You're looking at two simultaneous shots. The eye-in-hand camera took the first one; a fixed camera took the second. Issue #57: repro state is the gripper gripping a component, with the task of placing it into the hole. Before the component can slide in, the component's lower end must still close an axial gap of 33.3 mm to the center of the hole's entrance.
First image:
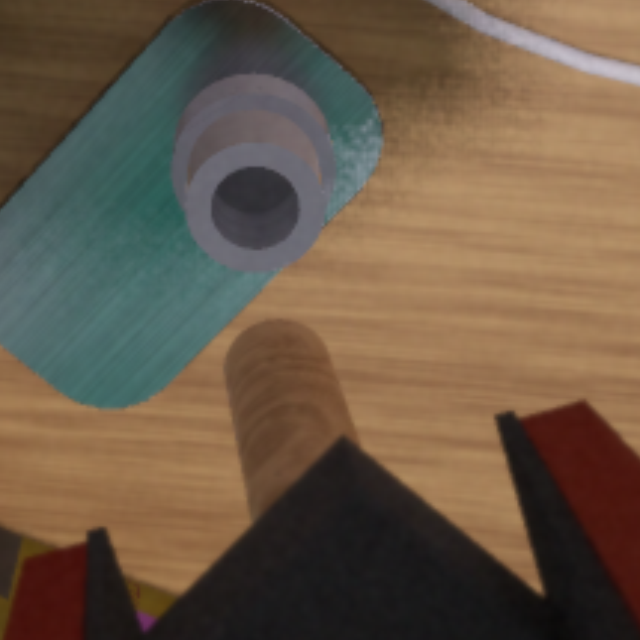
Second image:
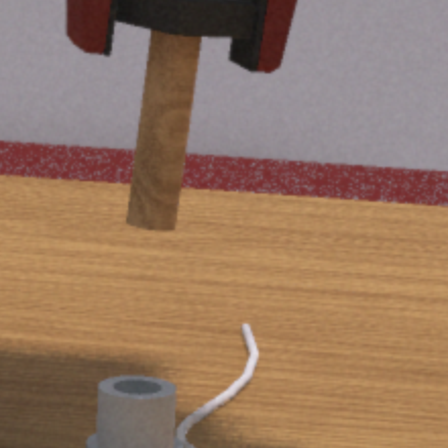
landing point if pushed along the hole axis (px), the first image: (267, 226)
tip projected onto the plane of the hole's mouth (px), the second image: (143, 390)
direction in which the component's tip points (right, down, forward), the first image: [0.00, -0.25, 0.97]
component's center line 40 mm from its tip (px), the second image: (178, 16)
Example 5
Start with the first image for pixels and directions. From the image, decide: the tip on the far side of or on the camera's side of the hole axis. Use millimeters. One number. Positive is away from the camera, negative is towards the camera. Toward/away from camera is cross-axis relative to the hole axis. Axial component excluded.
2.2
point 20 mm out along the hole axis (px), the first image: (259, 284)
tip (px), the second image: (150, 225)
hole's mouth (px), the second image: (137, 387)
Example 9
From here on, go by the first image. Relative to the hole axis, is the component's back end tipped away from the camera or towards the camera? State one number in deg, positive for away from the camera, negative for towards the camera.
-1
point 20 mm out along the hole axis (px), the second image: (141, 289)
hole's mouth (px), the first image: (255, 208)
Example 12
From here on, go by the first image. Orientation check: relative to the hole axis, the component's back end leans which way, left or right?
right
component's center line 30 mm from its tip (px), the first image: (329, 567)
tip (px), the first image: (277, 368)
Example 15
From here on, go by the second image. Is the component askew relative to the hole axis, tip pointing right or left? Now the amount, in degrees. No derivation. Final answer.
left, 5 degrees
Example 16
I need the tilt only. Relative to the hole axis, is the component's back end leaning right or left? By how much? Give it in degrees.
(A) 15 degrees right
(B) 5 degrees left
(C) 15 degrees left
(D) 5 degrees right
D
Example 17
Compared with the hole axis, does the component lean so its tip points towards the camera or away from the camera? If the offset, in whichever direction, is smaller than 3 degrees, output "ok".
ok
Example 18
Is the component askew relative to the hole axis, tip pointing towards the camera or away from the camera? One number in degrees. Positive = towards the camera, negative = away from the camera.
1
